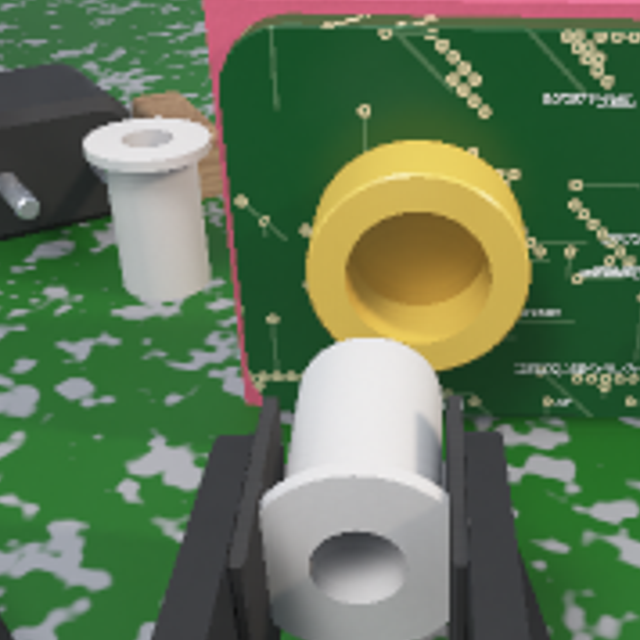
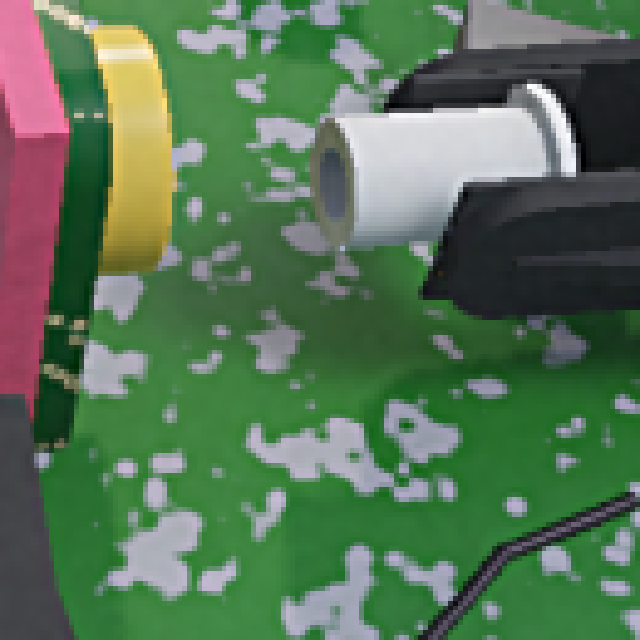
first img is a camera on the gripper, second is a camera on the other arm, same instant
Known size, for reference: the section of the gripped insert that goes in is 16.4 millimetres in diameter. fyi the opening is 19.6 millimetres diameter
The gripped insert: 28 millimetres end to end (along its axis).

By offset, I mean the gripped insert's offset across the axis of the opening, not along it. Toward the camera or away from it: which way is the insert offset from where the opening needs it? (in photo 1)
Away
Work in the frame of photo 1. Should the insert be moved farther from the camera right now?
No
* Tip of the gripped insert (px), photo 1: (370, 398)
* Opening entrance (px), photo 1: (418, 279)
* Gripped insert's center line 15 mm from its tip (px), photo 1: (364, 478)
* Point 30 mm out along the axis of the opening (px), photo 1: (416, 408)
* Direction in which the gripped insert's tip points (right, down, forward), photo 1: [-0.03, -0.56, 0.83]
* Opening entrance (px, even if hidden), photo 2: (140, 149)
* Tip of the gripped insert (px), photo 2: (333, 184)
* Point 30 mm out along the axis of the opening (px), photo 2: (371, 134)
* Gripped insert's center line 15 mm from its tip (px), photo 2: (442, 176)
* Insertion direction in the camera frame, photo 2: [-0.99, 0.09, -0.10]
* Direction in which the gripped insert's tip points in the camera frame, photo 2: [-0.99, 0.09, -0.11]
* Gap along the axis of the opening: 23.8 mm
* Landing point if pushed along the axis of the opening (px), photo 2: (148, 197)
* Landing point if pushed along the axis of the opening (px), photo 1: (378, 299)
